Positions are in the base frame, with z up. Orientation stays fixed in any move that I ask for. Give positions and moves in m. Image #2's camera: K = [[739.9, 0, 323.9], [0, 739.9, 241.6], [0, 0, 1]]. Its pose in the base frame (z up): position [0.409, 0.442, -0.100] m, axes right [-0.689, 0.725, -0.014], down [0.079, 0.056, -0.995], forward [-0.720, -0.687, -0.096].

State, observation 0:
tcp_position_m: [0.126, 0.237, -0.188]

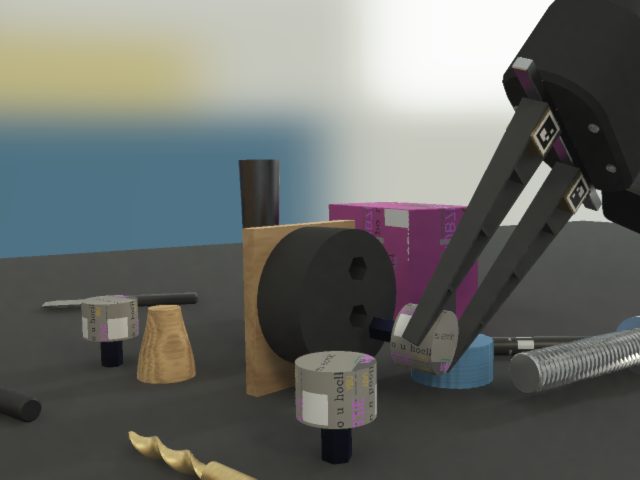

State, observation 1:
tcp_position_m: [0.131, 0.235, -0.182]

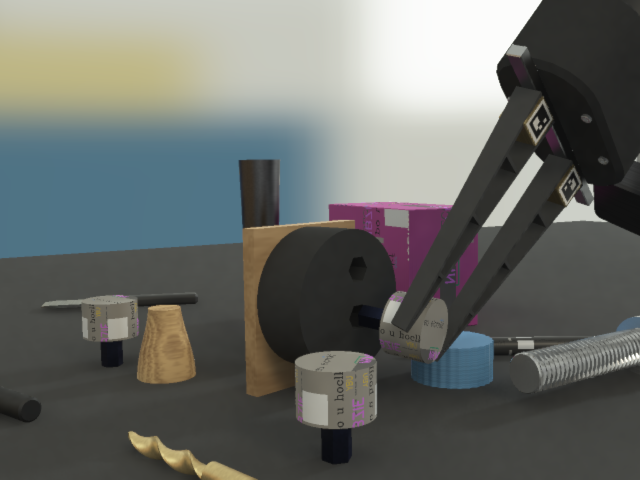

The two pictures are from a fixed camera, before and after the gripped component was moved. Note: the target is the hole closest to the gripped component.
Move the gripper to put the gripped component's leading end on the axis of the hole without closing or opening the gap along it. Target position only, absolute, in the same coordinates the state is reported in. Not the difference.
[0.130, 0.235, -0.184]

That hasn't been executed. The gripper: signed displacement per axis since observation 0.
[0.005, -0.002, 0.006]

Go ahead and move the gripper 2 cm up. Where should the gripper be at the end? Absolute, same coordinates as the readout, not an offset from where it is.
[0.131, 0.235, -0.162]
